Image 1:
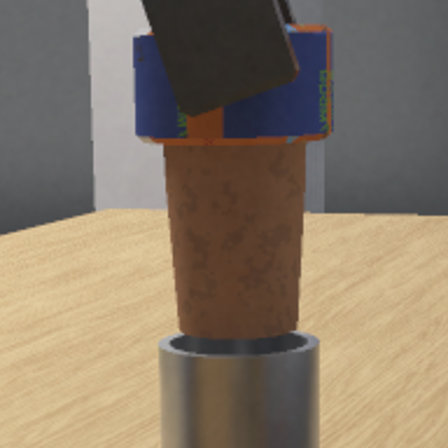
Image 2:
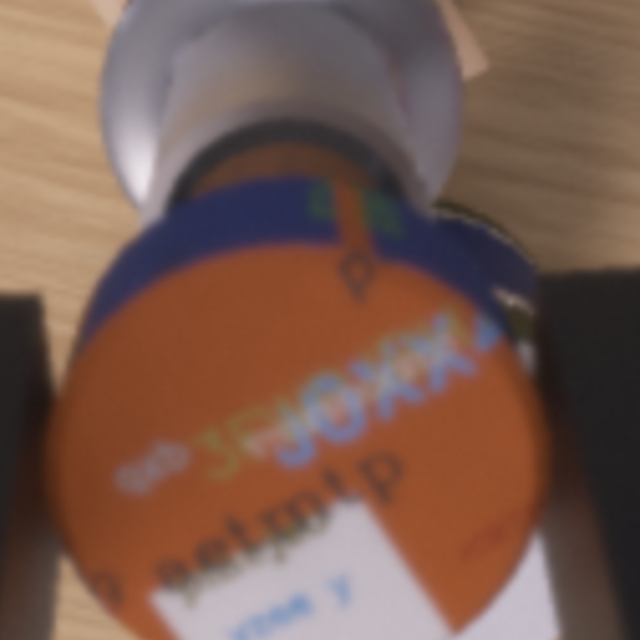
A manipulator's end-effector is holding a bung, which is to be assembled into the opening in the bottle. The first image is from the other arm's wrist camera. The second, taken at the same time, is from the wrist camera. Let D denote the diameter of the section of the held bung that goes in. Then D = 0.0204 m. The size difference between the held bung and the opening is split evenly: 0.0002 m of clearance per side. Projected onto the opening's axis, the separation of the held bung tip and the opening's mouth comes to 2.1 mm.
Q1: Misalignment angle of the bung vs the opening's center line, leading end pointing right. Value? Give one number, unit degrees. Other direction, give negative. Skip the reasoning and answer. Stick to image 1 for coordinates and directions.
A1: 0
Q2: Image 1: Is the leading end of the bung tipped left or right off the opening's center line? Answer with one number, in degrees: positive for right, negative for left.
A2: 0
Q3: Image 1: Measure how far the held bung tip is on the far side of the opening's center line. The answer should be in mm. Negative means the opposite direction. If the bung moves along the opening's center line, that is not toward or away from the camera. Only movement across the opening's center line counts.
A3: 0
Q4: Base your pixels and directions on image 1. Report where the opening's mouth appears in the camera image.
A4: (238, 341)
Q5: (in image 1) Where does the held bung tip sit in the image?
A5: (238, 328)
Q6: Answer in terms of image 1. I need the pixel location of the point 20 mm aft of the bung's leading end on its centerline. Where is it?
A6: (235, 192)
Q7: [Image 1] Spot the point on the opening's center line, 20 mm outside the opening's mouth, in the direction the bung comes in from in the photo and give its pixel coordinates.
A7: (236, 206)
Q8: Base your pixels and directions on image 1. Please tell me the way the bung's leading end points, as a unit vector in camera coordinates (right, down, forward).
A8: [0.02, 0.98, 0.20]
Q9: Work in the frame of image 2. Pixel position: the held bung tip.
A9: (287, 249)
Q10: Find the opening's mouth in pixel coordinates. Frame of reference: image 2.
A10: (287, 241)
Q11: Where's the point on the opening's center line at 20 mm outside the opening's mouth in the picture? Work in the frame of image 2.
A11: (291, 327)
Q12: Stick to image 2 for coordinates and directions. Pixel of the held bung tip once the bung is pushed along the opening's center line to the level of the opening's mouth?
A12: (287, 241)
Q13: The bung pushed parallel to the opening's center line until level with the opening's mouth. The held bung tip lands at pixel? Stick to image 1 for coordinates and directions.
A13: (238, 341)
